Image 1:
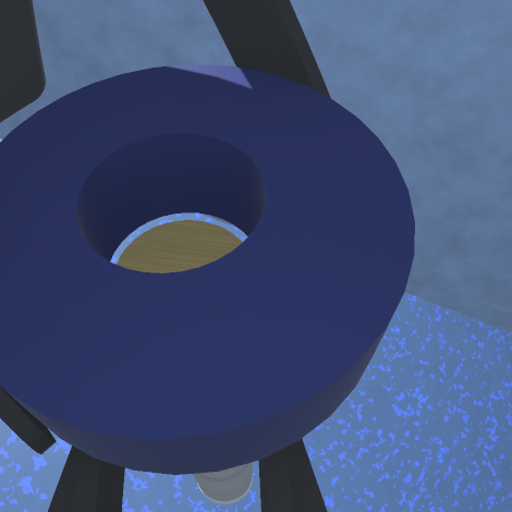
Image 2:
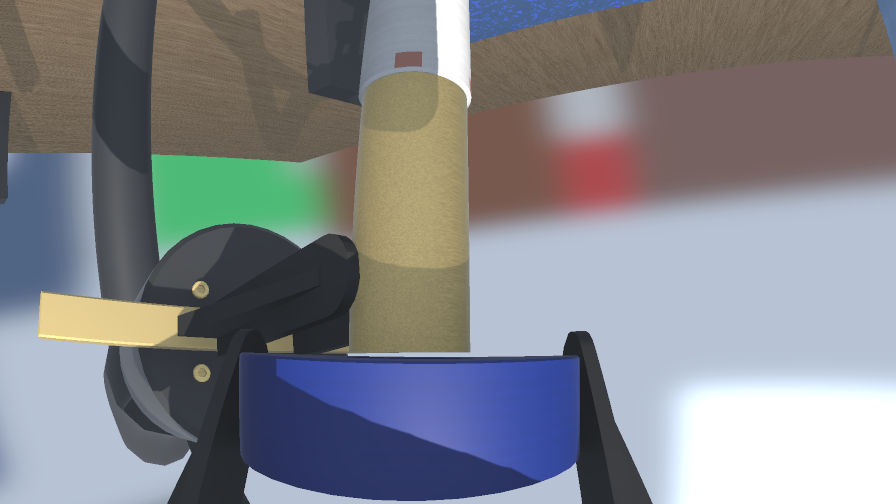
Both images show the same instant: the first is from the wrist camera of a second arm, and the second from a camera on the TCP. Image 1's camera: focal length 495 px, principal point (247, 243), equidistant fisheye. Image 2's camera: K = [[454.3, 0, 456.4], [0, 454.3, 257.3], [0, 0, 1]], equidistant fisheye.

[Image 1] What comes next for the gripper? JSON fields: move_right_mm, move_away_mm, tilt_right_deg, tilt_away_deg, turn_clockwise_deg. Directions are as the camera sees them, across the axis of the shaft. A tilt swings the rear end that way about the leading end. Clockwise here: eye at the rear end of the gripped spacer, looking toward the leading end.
{"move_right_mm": -0.1, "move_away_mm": 0.2, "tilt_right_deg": 0, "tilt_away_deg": 0, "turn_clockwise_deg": 0}

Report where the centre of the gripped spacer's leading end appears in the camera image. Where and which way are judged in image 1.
(183, 272)

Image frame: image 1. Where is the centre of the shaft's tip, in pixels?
(183, 275)

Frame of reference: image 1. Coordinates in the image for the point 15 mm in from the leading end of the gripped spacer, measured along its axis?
(170, 199)

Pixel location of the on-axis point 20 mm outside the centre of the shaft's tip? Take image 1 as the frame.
(165, 173)

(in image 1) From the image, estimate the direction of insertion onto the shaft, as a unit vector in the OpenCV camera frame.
[0.00, 0.61, 0.79]

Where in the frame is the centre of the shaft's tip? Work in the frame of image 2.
(409, 352)

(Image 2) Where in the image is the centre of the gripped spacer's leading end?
(409, 358)

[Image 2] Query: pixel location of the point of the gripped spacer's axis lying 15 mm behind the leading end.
(409, 444)

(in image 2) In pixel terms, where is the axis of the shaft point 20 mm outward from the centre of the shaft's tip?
(410, 466)

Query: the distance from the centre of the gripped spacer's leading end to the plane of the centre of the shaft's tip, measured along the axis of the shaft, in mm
1.0 mm

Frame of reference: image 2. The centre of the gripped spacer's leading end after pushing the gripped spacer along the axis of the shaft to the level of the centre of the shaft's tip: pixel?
(409, 352)

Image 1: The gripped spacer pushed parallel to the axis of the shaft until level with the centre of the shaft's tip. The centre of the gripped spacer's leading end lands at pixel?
(183, 276)

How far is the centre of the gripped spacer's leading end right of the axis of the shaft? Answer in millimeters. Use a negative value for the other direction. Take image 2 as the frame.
0.0
